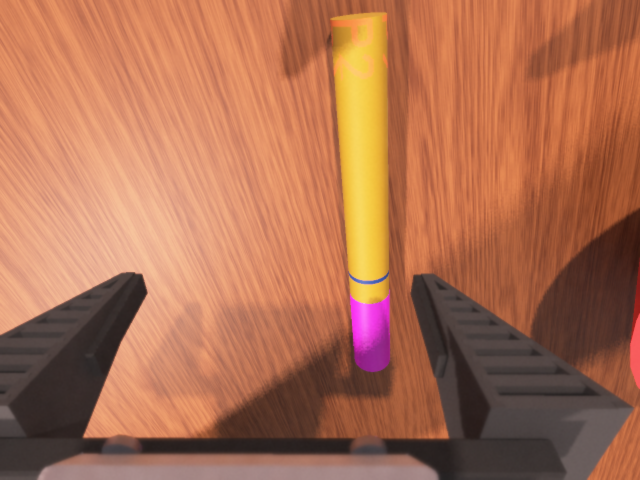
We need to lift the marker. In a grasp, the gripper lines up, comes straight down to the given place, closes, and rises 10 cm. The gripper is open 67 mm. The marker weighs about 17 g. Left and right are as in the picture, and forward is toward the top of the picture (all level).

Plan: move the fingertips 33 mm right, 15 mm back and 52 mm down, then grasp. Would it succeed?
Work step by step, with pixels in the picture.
Open fingertips: (290, 227) and (468, 228)
Their height above the table: 6 mm
Way in: clear.
The fingers overlap it by 10 mm from their tips.
Width at the pads: 16 mm
Once gripped, the pads press on it about 5° from head-on.
Weight: about 17 g
Center of mass: (366, 229), 0 mm horizontally from the middle of where it's gripped
The pads can hold that.
Answer: Yes.

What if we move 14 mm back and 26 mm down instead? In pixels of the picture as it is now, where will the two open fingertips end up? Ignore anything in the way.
(183, 266) and (391, 267)

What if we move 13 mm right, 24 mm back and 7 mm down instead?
(217, 329) and (442, 330)

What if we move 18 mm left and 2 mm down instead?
(79, 277) and (340, 278)

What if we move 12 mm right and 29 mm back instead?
(210, 361) and (441, 362)

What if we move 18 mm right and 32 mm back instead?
(230, 368) and (458, 369)

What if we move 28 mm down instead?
(178, 225) and (394, 226)

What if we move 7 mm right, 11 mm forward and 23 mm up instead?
(126, 313) and (477, 314)
